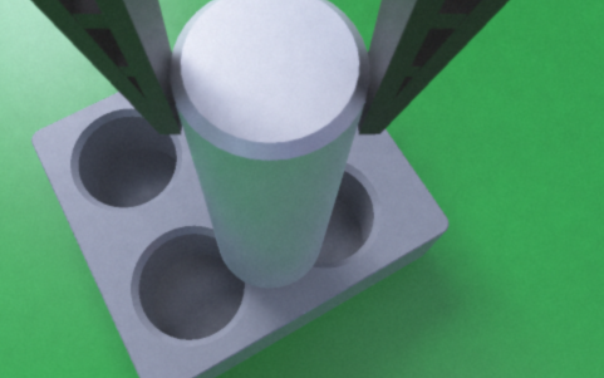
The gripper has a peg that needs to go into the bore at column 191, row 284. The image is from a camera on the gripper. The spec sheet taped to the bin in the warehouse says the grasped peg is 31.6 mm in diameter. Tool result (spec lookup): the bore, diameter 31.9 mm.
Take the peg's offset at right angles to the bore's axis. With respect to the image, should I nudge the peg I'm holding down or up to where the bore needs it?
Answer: down

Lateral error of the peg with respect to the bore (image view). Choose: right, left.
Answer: Right
